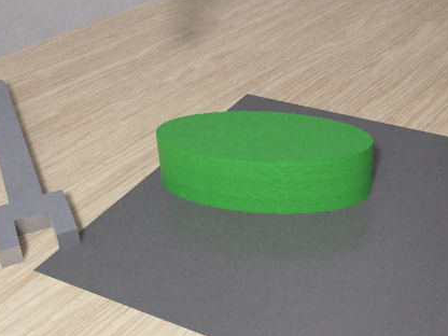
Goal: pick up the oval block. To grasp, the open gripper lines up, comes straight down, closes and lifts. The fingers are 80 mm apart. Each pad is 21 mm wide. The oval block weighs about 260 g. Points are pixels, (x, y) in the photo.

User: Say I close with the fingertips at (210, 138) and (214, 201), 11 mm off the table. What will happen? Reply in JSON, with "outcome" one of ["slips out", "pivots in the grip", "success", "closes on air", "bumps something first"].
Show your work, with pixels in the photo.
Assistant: Way in: clear.
The fingers overlap it by 28 mm from their tips.
Width at the pads: 62 mm
Once gripped, the pads press on it about 10° from head-on.
Weight: about 260 g
Center of mass: (263, 160), 36 mm horizontally from the middle of where it's gripped
The pads can hold that.
Answer: {"outcome": "success"}
